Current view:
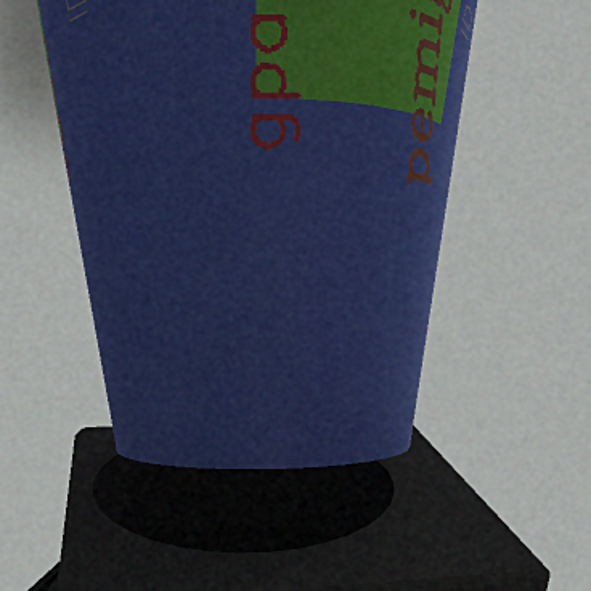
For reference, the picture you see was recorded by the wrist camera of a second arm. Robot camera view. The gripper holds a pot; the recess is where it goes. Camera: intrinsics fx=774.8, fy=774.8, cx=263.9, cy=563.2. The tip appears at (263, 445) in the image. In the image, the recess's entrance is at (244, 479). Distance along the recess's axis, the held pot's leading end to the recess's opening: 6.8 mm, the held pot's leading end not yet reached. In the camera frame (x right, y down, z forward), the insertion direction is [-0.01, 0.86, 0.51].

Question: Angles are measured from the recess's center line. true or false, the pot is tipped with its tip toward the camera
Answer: true

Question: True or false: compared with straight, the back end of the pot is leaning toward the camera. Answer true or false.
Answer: false

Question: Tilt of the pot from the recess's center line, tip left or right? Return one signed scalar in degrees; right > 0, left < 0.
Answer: 1

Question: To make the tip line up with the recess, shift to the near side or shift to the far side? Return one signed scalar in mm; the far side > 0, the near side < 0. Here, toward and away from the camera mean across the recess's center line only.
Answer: -0.4

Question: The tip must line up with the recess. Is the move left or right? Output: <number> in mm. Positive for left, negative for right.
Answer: 3.6

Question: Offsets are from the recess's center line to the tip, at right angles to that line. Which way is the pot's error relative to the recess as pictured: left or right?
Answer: Right
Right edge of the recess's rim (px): (392, 479)
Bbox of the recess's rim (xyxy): [93, 426, 393, 552]
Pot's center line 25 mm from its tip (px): (261, 306)
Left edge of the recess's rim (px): (94, 478)
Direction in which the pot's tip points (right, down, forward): [0.01, 0.96, 0.28]
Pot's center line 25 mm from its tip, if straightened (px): (264, 309)
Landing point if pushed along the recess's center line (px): (262, 478)
